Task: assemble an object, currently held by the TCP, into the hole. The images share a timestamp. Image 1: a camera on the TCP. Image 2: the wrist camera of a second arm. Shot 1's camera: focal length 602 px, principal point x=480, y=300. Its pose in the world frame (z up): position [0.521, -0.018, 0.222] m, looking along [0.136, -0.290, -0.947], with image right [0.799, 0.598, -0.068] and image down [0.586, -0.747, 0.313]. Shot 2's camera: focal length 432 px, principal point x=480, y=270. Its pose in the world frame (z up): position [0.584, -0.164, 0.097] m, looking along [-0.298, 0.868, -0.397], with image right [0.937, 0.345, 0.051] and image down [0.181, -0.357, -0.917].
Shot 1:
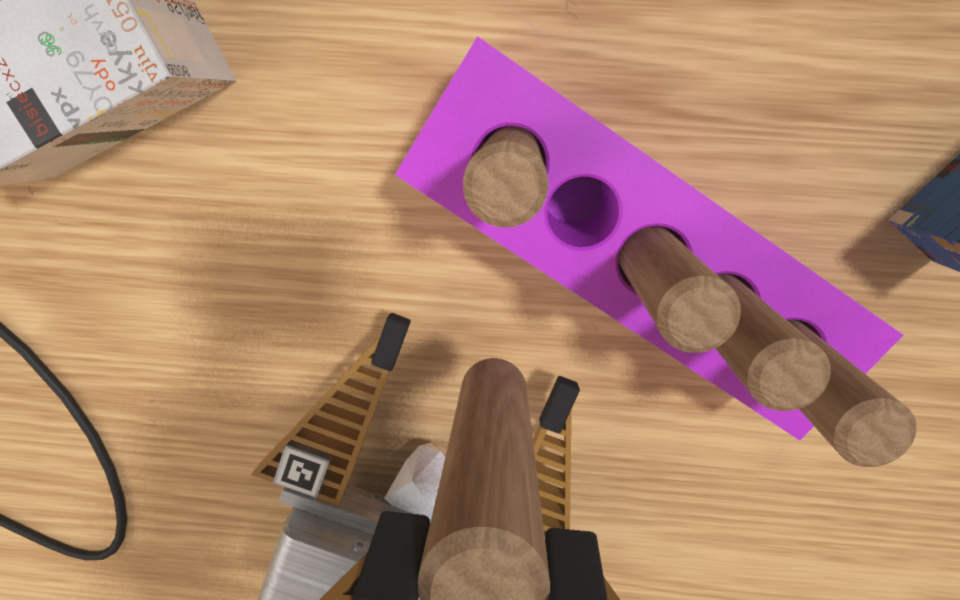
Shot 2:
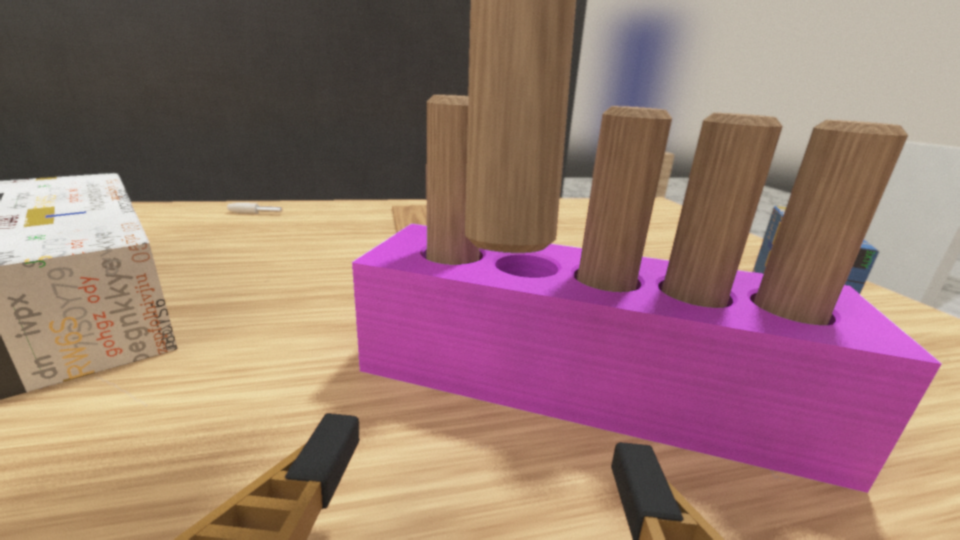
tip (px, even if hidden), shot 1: x=494, y=387
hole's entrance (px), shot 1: x=583, y=213
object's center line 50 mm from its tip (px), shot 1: x=490, y=464
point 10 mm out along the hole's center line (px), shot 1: x=586, y=219
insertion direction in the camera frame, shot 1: [0.07, -0.31, 0.95]
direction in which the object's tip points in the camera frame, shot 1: [0.04, -0.17, 0.98]
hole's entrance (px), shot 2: x=526, y=263
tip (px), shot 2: x=509, y=245
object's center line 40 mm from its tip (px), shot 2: x=521, y=26
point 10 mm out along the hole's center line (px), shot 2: x=529, y=235
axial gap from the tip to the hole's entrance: 25 mm
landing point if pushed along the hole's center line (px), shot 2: x=501, y=348
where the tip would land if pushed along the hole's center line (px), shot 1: x=497, y=353
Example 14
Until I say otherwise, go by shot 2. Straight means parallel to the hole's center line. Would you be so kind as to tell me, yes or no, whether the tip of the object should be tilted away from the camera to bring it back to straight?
Yes
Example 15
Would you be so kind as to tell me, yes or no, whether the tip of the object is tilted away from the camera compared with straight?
No
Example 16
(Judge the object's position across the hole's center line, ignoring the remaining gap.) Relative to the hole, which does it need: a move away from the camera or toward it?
away
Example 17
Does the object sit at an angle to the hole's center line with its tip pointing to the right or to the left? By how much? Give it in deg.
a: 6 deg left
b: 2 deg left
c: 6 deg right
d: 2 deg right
d
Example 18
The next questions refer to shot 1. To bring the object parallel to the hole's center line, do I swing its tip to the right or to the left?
right
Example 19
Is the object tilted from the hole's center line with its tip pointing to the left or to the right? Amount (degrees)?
left, 3 deg
